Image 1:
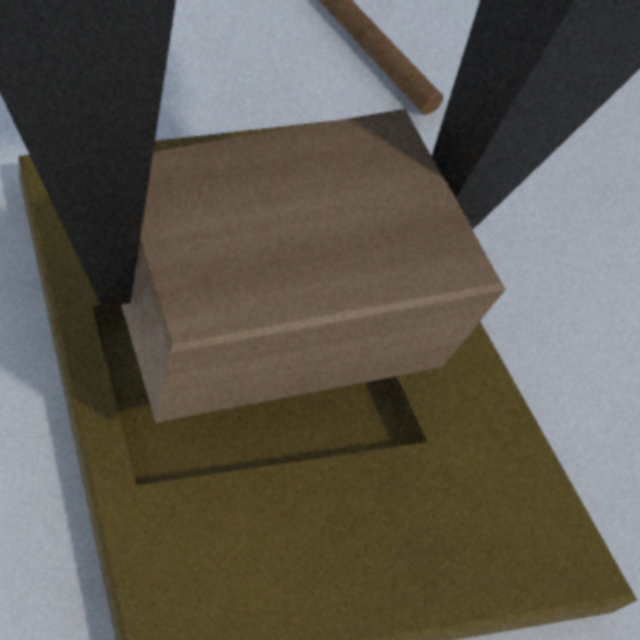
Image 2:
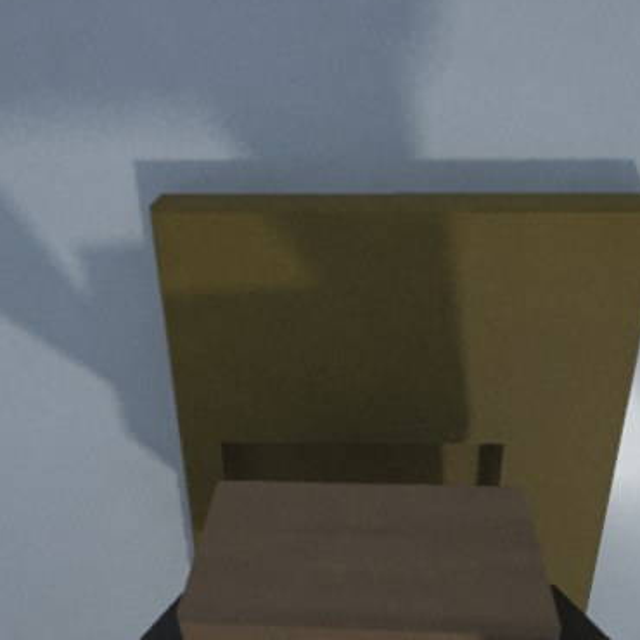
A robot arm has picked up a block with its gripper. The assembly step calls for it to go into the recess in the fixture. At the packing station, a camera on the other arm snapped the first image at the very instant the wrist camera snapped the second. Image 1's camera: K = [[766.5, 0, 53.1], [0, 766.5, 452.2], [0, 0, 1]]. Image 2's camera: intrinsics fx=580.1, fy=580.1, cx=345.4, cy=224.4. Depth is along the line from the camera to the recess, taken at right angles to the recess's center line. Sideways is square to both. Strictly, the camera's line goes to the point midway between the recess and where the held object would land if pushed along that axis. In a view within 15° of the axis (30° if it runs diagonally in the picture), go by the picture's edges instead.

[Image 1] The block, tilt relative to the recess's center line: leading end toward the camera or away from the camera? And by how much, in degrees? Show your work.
Leading end at (264, 307)
20 mm back along its center line: (296, 220)
If it were straight, that would be at (299, 212)
The difference has a component of 8.9 px toward the camera
At about 5.11 px/mm, that's 8.9 / 5.11 = 1.7 mm
Its tail end leans asin(1.7 / 20) = 5° that way, so its leading end points away from the camera
=> 5° away
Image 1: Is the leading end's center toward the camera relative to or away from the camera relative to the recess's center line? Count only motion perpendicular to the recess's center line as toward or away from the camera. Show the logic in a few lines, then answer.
Image 1: leading end at (264, 307), recess at (250, 370)
Image 2: leading end at (370, 556), recess at (361, 524)
Let g be the gap along the axis, d the offset away from image 1's camera, and s the offset to the right in image 1
s ≈ -1.5 mm
In image 1 it looks 10.1 mm out along the axis: 0.62 g + 0.79 d + 0.01 s = 10.1
In image 2 it looks 4.4 mm out along the axis: 0.74 g - 0.56 d + 0.37 s = 4.4
Solving: g = 10.3 mm, d = 4.7 mm
=> Away
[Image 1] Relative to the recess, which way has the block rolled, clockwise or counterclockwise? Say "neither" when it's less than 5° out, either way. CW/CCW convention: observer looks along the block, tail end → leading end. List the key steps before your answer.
Across its leading end, its midline runs from (132, 331) to (394, 283)
Matched to the recess, that would run from (131, 328) to (395, 286)
So it's rolled about 2° counterclockwise
=> neither
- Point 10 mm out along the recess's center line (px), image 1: (265, 333)
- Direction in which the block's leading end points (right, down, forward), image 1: [0.03, 0.42, 0.91]
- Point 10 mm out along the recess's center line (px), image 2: (362, 575)
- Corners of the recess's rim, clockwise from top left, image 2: (220, 442), (504, 444), (486, 598), (236, 595)
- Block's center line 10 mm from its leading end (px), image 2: (369, 620)
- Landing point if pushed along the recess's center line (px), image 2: (369, 504)
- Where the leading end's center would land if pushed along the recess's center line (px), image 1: (250, 346)
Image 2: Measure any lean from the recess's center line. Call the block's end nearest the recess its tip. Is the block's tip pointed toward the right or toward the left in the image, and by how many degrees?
Toward the right, 3°
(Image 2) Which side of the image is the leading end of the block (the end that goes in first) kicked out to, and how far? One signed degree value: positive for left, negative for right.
-3°
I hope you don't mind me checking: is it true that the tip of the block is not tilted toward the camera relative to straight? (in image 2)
No
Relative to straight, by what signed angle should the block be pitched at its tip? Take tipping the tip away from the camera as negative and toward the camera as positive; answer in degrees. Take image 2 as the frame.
-4°
